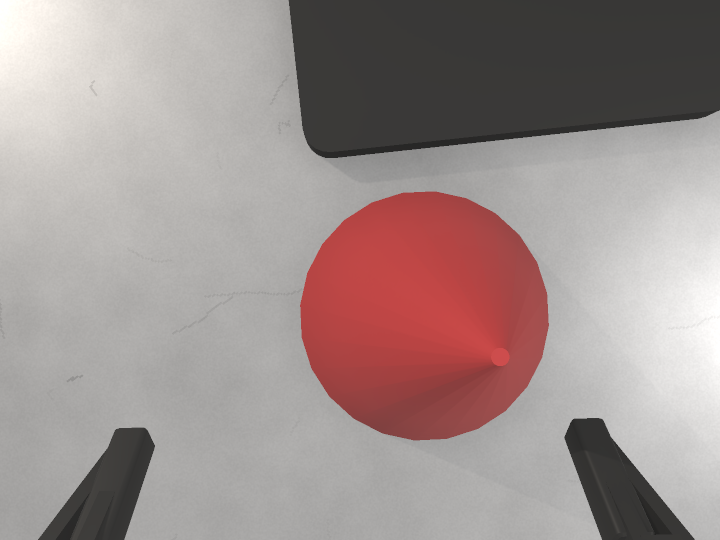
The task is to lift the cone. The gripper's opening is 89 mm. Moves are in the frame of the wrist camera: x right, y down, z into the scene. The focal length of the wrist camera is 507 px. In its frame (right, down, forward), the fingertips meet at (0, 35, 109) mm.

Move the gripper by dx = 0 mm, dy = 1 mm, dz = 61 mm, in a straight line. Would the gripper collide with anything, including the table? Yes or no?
Yes
